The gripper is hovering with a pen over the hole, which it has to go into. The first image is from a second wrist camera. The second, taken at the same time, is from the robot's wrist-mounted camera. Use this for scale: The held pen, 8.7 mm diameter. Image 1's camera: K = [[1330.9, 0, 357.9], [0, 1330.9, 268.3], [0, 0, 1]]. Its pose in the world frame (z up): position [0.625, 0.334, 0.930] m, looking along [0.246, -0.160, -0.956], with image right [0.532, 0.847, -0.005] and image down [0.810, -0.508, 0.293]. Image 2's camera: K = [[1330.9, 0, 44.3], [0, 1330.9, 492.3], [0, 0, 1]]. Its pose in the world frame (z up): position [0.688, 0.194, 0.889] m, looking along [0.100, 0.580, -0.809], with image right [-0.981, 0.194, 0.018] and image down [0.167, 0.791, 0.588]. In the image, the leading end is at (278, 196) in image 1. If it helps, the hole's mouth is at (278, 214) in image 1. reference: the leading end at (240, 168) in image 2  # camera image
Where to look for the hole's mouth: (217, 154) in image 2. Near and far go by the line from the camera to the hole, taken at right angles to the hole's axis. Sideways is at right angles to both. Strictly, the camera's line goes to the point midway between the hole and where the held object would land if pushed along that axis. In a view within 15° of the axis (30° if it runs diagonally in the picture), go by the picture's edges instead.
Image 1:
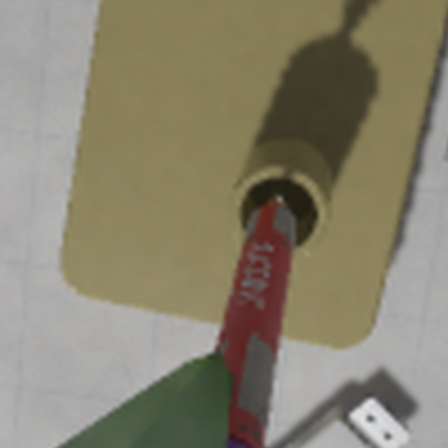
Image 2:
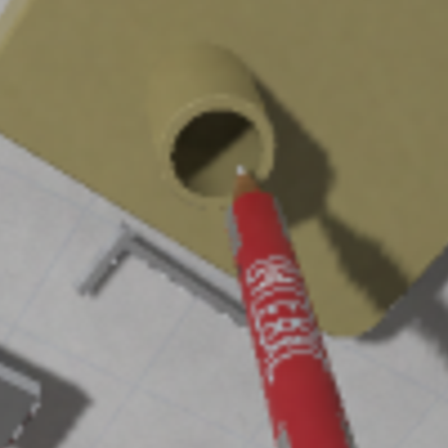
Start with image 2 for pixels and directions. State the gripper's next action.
Move the pen 2.9 mm to the left and 3.0 mm toward the viewer. Then slide it straight in.
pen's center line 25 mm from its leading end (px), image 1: (270, 235)
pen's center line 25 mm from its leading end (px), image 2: (257, 231)
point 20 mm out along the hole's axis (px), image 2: (233, 203)
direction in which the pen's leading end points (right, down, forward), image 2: [0.02, -0.58, 0.81]
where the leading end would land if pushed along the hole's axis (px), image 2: (239, 163)
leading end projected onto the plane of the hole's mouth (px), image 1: (279, 194)
